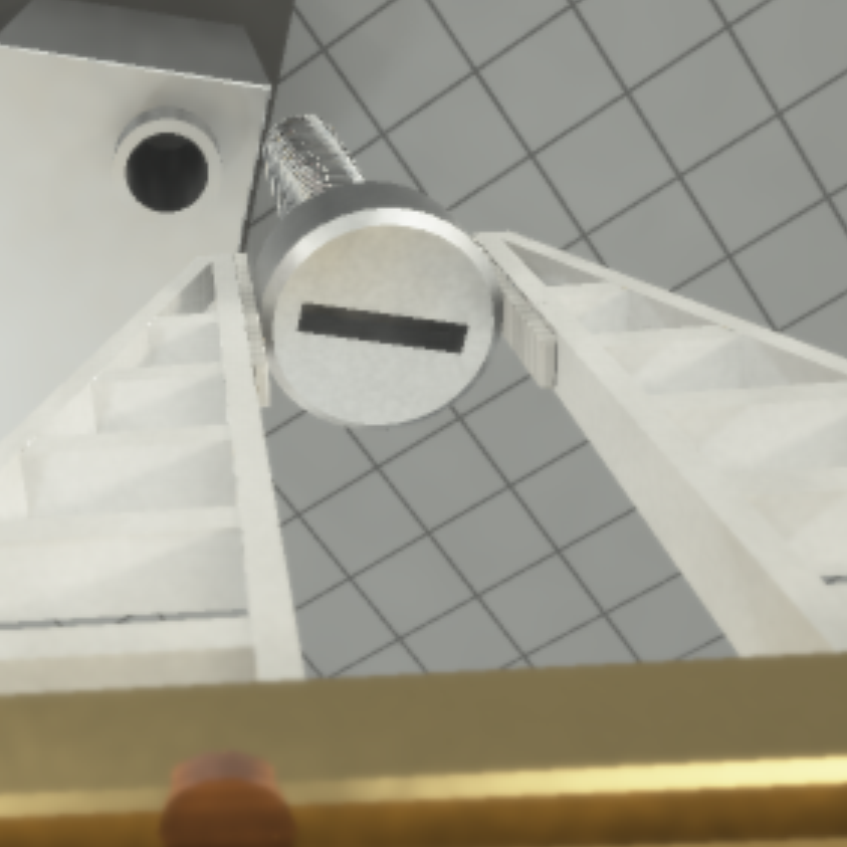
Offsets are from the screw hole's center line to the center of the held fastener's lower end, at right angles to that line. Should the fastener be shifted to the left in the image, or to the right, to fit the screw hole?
It should be shifted to the left.
